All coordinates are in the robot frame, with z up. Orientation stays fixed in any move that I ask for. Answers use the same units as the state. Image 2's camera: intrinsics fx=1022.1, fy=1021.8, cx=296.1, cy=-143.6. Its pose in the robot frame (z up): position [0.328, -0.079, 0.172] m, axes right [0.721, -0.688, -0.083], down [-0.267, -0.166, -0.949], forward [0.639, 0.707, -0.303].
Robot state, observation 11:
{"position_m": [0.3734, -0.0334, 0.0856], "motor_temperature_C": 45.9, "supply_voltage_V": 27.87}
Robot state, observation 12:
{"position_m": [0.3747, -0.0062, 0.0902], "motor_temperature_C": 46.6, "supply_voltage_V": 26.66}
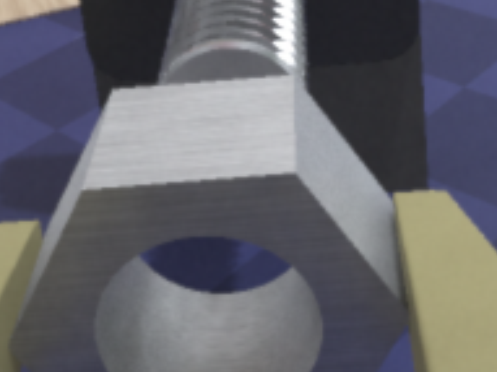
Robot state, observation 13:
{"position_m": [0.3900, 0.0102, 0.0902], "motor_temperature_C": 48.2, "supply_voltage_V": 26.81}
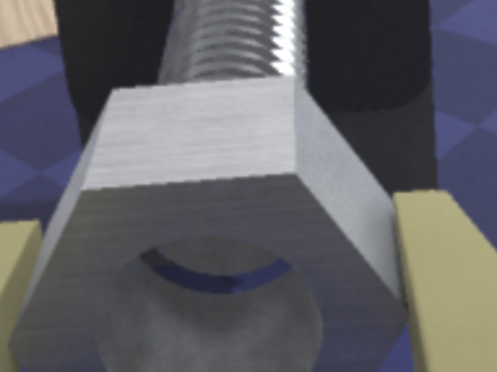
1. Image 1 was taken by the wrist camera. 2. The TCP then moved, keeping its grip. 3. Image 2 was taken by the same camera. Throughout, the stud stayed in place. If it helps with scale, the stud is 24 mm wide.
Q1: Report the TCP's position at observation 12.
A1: [0.3747, -0.0062, 0.0902]
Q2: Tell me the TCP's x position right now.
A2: 0.3900 m
